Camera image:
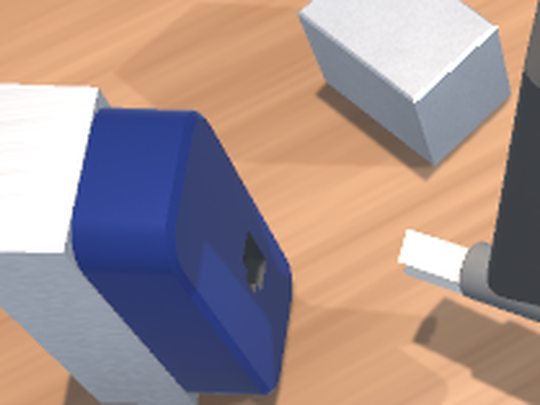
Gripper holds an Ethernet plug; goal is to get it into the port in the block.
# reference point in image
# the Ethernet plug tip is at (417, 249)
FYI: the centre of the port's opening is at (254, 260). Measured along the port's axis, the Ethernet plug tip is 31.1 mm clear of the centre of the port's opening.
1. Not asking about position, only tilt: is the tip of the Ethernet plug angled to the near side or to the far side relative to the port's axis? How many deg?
Far side, 20°
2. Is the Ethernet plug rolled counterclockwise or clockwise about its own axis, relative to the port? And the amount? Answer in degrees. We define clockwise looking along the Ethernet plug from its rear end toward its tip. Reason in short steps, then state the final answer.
Across its tip, its midline runs from (410, 269) to (423, 228)
Matched to the port, that would run from (406, 266) to (427, 231)
So it's rolled about 24° counterclockwise
Final answer: Counterclockwise, 24°
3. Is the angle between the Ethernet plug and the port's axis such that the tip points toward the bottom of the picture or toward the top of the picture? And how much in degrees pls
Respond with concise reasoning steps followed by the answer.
Tip at (417, 249)
10 mm back along its center line: (459, 263)
If it were straight, that would be at (466, 250)
The difference has a component of 13.0 px toward the bottom of the picture
At about 5.04 px/mm, that's 13.0 / 5.04 = 2.6 mm
Its rear end leans asin(2.6 / 10) = 15° that way, so its tip points toward the top of the picture
Final answer: Up, 15°
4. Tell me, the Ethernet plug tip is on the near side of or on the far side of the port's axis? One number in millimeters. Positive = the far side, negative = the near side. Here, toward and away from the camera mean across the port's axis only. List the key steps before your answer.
Tip at (417, 249), port at (254, 260)
Gap along the axis ≈ 31.1 mm
Pushed straight in, it lands at (262, 243)
Its miss has a component of 8.1 px to the far side
Scale that way ≈ 1.65 px/mm
Offset = 8.1 / 1.65 = 4.9 mm
Final answer: 4.9
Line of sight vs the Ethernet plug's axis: 59°
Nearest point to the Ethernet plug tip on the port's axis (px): (411, 266)
